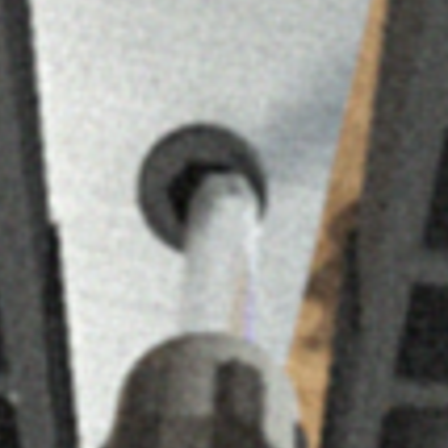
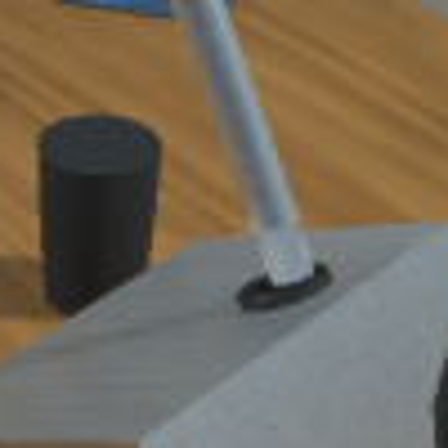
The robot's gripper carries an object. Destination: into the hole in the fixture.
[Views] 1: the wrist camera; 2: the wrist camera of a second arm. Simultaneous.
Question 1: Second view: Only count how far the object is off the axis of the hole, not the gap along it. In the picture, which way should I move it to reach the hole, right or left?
left
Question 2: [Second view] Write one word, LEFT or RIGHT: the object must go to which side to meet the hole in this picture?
LEFT
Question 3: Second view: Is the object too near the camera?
Yes
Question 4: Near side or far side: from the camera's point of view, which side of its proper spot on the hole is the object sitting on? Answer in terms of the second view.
Near side
